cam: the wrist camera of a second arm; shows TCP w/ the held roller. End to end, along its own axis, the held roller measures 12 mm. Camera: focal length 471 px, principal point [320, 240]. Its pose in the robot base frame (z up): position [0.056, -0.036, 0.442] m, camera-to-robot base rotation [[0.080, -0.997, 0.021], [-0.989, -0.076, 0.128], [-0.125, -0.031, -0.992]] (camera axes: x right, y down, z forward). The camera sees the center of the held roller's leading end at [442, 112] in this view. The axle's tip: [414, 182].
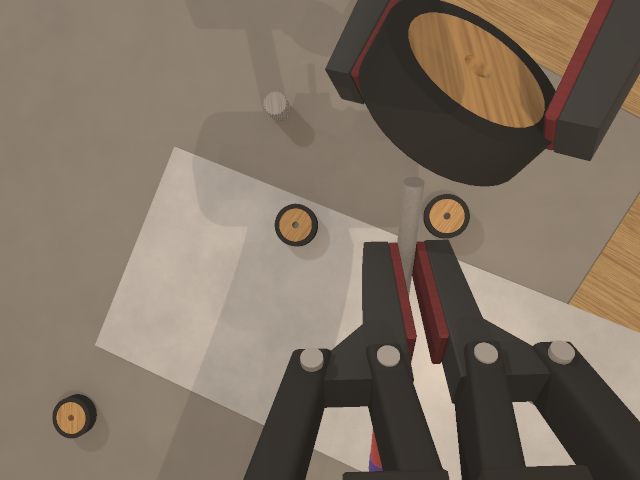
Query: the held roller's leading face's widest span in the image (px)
190
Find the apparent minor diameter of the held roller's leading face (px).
103
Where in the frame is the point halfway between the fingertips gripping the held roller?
[445, 110]
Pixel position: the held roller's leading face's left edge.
[358, 68]
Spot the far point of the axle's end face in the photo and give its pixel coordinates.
[414, 176]
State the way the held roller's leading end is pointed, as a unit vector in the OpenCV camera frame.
[-0.37, 0.51, 0.78]
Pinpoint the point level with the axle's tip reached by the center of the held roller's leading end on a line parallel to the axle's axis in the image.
[431, 182]
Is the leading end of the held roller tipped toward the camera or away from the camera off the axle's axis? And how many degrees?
13.1 degrees away
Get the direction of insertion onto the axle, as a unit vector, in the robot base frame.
[-0.77, 0.00, -0.63]
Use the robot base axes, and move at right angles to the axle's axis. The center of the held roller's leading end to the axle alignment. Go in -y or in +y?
+y
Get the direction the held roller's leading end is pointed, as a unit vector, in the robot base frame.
[-0.52, 0.43, -0.74]
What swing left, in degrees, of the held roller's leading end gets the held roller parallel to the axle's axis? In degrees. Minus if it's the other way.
-26.7
